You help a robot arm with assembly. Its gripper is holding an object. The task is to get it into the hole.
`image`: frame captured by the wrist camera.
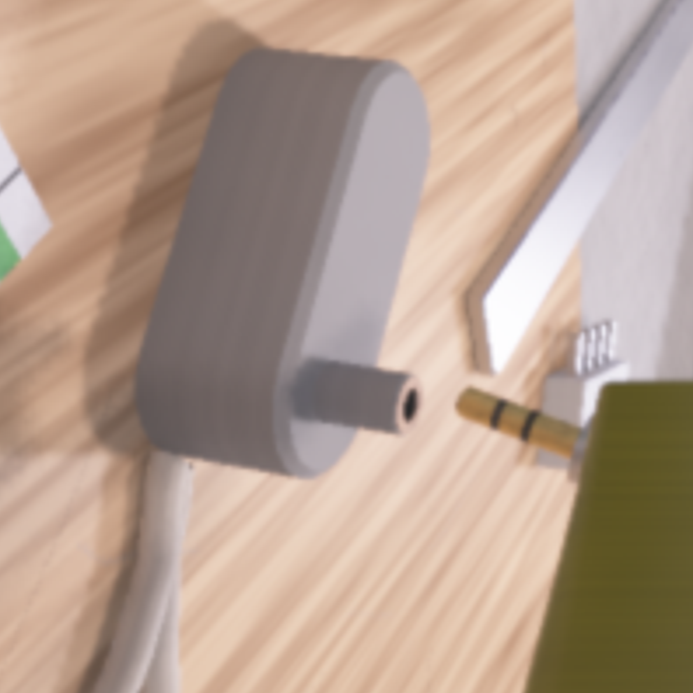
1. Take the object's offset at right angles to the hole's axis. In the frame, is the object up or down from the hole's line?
It's up from the line in the frame.

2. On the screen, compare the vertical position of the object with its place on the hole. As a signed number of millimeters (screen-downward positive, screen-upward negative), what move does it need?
+1.4 mm

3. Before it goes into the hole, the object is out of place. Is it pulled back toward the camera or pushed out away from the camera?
Pulled back

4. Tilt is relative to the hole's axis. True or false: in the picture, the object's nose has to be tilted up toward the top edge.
False

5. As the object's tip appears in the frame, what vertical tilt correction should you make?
Tip tilted down

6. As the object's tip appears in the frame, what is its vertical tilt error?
Tip tilted up
